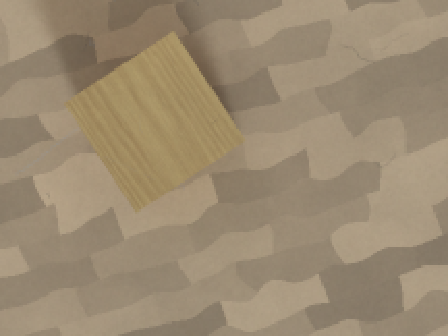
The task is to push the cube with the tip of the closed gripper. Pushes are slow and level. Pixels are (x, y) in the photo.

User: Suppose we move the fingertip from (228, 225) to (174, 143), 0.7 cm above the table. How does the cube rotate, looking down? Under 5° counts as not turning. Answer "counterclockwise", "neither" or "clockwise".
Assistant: neither
